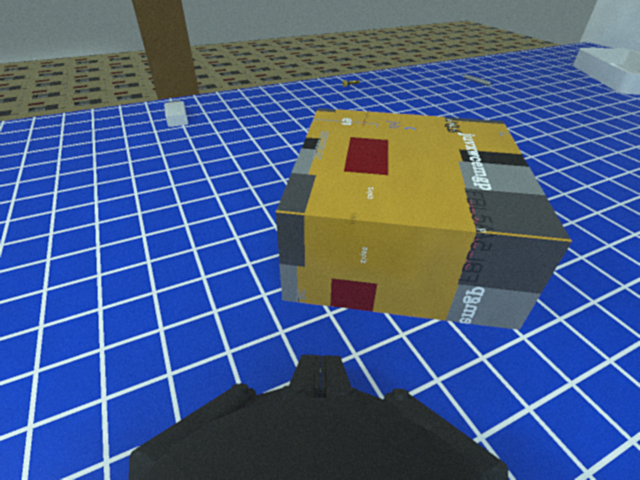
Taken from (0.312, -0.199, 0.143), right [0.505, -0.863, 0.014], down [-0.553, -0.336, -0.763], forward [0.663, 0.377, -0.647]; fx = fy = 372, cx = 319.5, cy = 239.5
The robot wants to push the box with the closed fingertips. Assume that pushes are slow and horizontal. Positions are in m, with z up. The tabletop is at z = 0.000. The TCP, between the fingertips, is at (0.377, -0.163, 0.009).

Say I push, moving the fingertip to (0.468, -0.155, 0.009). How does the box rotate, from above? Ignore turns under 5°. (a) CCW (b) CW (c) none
c

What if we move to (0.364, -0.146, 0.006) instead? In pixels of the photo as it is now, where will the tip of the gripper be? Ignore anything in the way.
(264, 389)

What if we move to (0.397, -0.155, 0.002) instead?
(327, 342)

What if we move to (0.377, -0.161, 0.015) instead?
(314, 369)

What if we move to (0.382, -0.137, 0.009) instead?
(272, 339)
